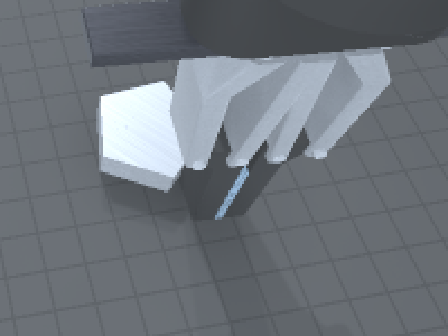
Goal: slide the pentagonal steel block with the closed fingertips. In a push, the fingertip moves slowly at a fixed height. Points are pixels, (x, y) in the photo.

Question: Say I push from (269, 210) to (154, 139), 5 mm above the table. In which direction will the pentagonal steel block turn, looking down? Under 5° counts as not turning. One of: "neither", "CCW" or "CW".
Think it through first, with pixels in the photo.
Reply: In the photo, it goes mostly left.
The center of mass is at (147, 134).
The push's line passes through the center of mass.
Pushing left, through the center of mass, slides it with almost no turn.
Answer: neither
